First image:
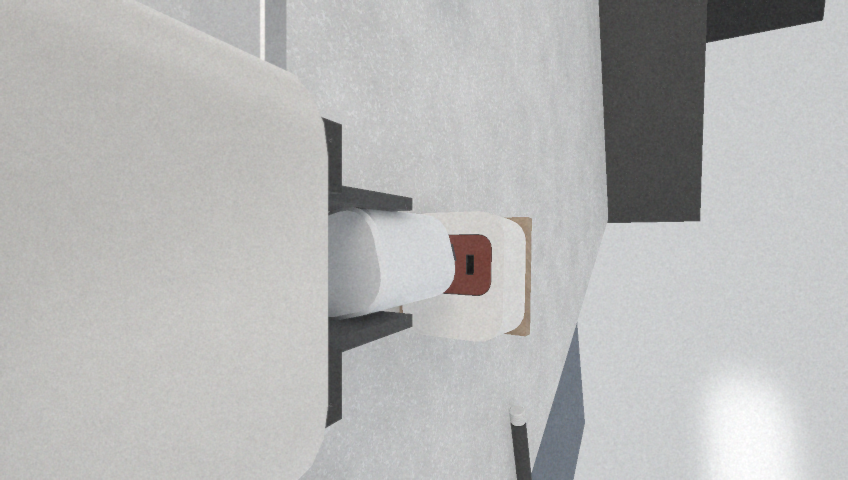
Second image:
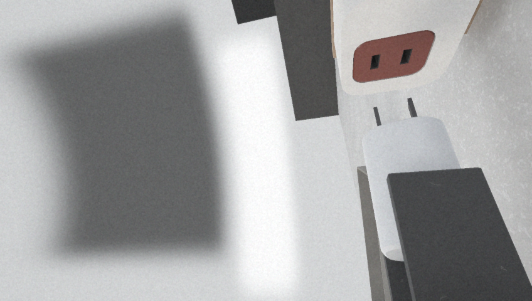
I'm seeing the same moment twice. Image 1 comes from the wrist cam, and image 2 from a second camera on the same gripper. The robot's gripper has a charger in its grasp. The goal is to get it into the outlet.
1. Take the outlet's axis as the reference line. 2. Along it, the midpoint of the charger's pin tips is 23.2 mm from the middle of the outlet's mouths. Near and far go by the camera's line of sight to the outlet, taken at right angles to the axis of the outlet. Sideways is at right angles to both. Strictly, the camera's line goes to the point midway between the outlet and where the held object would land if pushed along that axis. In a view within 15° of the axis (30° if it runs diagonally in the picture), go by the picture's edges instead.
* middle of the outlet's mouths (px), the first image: (456, 264)
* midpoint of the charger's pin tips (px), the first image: (438, 256)
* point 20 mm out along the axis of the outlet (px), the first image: (433, 263)
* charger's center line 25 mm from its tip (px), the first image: (403, 259)
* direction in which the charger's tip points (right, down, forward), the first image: [0.48, 0.00, 0.88]
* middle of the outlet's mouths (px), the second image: (390, 59)
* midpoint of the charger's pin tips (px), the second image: (392, 106)
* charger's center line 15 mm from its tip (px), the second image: (400, 136)
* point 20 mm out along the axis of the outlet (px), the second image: (401, 95)
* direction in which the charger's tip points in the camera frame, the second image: [0.04, -0.86, 0.51]
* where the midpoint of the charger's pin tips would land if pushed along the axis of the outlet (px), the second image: (381, 65)
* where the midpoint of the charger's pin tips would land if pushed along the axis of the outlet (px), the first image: (463, 258)
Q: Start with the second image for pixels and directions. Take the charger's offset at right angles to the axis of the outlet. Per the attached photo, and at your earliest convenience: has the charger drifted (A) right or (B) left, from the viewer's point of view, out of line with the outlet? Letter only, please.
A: B
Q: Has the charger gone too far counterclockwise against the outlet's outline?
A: Yes
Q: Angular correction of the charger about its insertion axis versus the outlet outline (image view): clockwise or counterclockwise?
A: clockwise
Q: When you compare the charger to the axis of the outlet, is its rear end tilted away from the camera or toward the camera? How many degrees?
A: toward, 4 degrees
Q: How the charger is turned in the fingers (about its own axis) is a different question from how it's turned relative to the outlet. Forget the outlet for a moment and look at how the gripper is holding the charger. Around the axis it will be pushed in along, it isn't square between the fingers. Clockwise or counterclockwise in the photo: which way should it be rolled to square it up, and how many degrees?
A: clockwise, 14 degrees
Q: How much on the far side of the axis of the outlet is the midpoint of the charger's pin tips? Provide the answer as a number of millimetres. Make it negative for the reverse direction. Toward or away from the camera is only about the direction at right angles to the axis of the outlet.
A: 1.5
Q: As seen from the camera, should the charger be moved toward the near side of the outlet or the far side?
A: near
